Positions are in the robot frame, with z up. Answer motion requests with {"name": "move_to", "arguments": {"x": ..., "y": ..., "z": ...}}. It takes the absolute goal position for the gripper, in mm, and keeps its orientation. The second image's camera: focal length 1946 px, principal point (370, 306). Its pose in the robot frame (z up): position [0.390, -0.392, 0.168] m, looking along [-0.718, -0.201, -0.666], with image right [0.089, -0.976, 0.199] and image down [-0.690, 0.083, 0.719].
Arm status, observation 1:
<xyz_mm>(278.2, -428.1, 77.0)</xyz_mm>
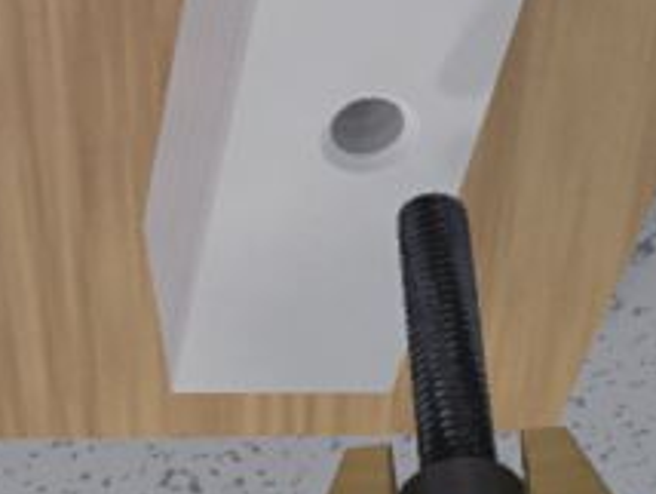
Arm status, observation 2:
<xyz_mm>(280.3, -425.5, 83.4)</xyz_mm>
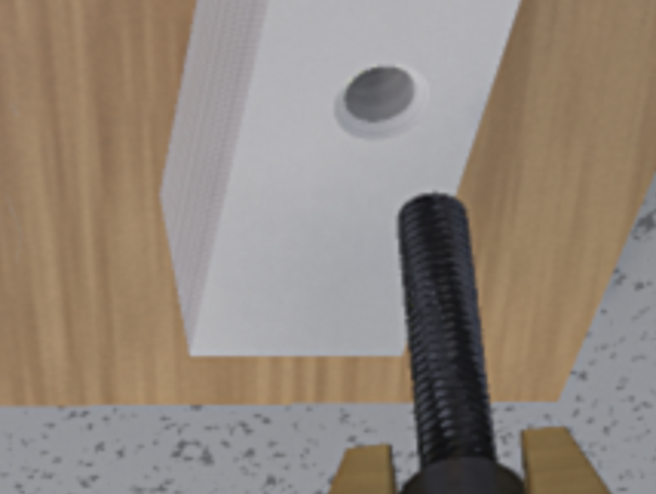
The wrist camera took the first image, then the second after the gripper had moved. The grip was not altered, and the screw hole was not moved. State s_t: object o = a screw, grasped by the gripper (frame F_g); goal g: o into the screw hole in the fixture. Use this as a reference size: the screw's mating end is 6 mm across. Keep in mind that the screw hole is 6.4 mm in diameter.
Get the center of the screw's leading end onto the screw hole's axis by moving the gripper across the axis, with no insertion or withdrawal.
{"name": "move_to", "arguments": {"x": 280.1, "y": -424.4, "z": 83.4}}
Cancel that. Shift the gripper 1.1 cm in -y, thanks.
{"name": "move_to", "arguments": {"x": 280.3, "y": -436.5, "z": 83.4}}
